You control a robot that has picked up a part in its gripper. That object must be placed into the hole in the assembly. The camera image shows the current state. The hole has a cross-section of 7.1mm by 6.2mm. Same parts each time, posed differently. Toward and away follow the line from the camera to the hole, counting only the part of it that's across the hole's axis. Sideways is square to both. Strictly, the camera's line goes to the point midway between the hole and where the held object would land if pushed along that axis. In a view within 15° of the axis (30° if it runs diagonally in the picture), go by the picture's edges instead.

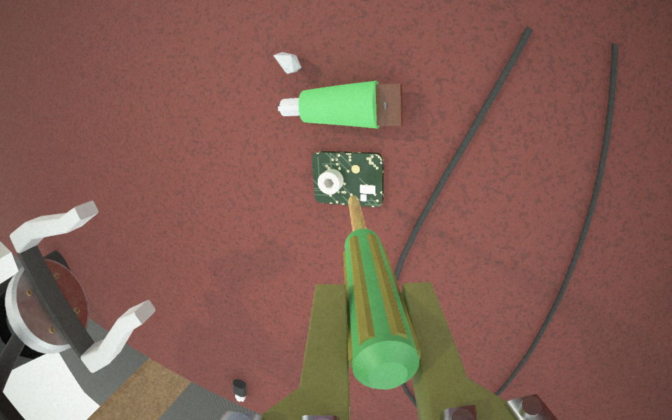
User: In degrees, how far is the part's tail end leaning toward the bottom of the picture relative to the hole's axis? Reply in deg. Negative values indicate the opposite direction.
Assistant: -7

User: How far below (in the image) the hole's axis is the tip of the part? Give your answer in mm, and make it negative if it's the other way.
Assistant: 3.9
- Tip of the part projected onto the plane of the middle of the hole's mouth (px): [359, 192]

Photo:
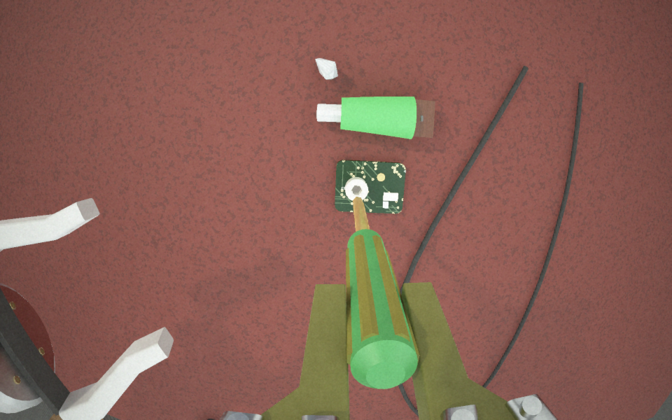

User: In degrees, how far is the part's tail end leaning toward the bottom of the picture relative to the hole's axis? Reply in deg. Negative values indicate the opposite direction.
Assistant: 0

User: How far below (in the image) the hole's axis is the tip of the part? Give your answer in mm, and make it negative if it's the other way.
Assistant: 1.5
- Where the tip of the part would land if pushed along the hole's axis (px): [355, 192]

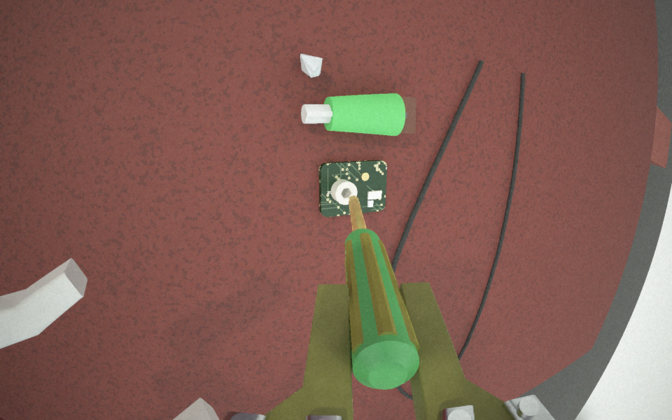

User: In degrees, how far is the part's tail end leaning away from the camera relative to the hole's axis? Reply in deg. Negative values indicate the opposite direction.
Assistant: -19

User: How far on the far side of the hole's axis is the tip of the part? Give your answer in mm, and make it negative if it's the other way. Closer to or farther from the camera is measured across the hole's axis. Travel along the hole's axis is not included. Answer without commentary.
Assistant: -1.0
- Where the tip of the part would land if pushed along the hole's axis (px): [344, 194]
